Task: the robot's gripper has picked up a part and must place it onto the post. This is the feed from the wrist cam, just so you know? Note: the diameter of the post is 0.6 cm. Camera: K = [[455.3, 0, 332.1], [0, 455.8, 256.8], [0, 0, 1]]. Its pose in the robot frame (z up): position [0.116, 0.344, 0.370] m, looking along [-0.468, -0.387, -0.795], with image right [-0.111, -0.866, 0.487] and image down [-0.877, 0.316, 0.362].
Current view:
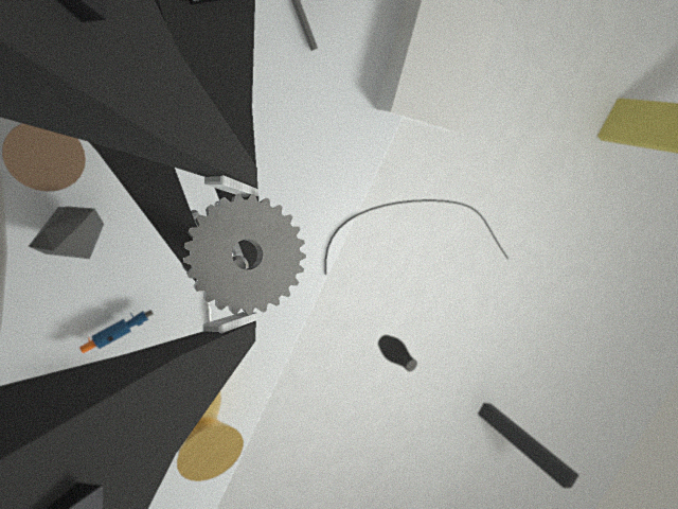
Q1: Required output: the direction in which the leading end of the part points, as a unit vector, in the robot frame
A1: [-0.40, -0.08, -0.91]
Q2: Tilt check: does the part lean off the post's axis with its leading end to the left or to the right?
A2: right
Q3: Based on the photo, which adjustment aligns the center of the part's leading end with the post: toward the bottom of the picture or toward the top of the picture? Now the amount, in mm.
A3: down, 3.3 mm
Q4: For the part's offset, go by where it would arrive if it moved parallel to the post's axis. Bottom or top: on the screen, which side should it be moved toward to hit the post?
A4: bottom
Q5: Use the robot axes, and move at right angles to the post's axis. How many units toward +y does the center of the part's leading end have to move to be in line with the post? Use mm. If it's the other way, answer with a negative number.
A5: 1.8
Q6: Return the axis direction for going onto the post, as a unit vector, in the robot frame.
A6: [-0.37, 0.00, -0.93]
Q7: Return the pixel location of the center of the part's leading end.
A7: [243, 254]
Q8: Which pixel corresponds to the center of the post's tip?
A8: [238, 266]
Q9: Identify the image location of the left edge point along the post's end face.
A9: [231, 266]
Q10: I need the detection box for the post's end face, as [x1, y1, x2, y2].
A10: [231, 259, 245, 273]
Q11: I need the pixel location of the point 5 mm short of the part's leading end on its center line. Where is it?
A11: [245, 254]
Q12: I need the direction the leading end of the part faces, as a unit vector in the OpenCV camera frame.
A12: [-0.33, -0.01, 0.94]
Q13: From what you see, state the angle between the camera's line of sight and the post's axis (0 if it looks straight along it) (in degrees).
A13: 13 degrees
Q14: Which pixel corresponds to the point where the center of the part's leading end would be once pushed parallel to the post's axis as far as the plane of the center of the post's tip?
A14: [241, 254]
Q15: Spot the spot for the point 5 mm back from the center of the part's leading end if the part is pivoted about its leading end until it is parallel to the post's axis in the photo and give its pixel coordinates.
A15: [247, 254]
